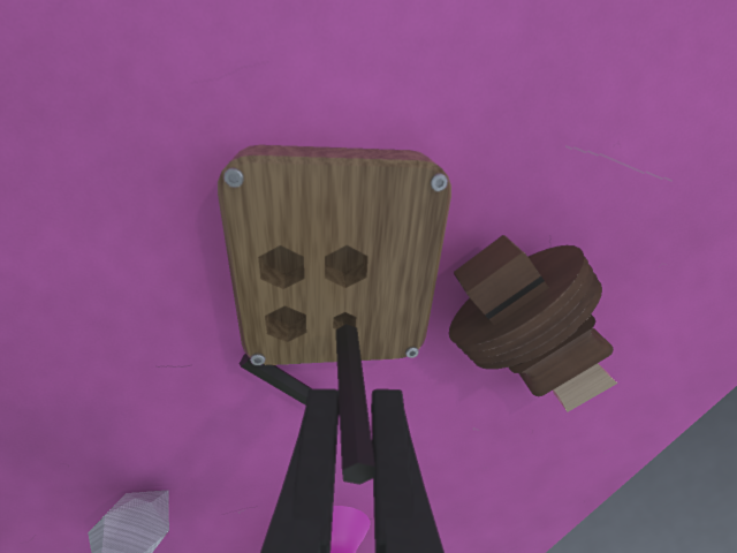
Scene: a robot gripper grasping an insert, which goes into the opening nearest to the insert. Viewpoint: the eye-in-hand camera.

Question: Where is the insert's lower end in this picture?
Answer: (346, 333)

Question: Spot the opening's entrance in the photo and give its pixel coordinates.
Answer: (344, 322)

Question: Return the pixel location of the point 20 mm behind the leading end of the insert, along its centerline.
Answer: (350, 381)

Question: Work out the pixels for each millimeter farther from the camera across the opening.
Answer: 2.2

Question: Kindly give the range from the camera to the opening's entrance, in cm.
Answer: 12.7 cm

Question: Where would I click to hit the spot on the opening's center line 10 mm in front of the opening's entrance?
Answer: (346, 341)

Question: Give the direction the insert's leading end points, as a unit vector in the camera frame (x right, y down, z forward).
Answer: [-0.11, -0.51, 0.85]

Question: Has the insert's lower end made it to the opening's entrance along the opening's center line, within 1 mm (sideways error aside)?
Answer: No

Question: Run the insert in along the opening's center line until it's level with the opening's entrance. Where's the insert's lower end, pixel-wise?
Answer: (344, 313)

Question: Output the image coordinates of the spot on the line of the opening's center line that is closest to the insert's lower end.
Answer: (346, 343)

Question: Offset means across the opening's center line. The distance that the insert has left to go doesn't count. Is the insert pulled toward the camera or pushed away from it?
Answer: pulled

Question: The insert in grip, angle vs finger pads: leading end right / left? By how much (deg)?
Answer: 5 degrees left

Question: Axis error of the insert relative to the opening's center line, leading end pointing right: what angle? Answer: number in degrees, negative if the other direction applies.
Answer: 1

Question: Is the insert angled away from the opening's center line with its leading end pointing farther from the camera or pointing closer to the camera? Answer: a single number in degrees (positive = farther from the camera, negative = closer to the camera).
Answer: 0

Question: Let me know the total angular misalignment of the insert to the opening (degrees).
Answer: 1
